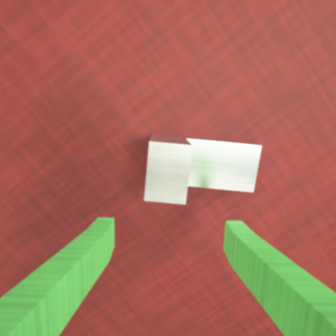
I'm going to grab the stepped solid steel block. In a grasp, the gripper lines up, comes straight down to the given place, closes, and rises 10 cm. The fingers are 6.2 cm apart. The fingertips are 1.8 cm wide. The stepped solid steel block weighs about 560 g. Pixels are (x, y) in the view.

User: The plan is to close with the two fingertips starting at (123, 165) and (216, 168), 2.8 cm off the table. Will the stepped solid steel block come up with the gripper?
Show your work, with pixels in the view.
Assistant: Way in: clear.
The fingers overlap it by 2.7 cm from their tips.
Width at the pads: 2.5 cm
Once gripped, the pads press on it head-on.
Weight: about 560 g
Center of mass: (186, 164), 1.4 cm horizontally from the middle of where it's gripped
The pads can hold that.
Answer: Yes.
